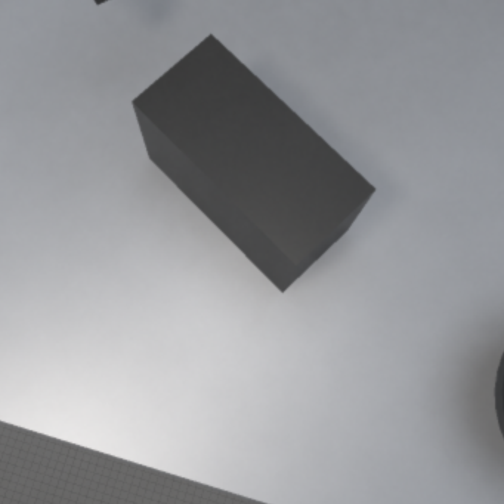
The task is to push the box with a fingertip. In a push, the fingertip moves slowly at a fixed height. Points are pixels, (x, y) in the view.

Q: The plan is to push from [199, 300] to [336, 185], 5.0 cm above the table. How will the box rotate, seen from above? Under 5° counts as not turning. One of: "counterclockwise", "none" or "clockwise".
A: counterclockwise
